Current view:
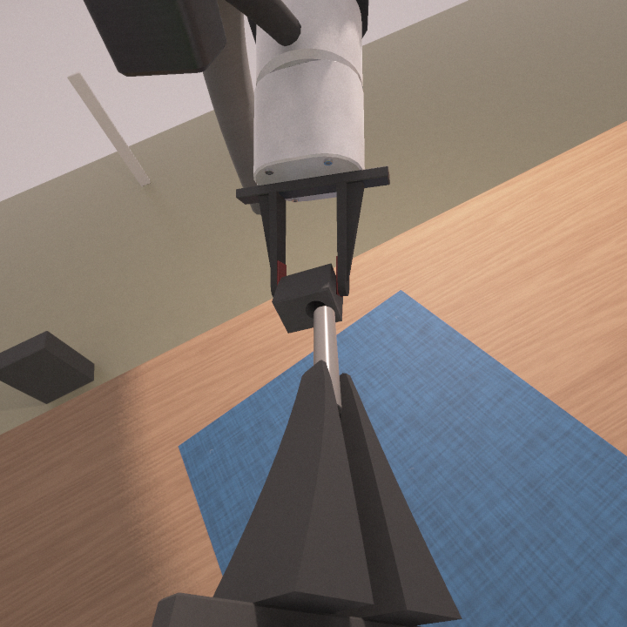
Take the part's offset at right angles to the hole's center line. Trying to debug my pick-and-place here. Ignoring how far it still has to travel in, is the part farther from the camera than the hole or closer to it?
Closer
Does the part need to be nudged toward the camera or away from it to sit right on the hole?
Away from it
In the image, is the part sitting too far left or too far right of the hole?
Right
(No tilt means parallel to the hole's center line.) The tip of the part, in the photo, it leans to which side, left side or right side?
left
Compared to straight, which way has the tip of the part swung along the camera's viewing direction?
Toward the camera
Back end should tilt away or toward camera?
toward
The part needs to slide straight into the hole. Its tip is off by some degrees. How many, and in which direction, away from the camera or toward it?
4 degrees, toward the camera.
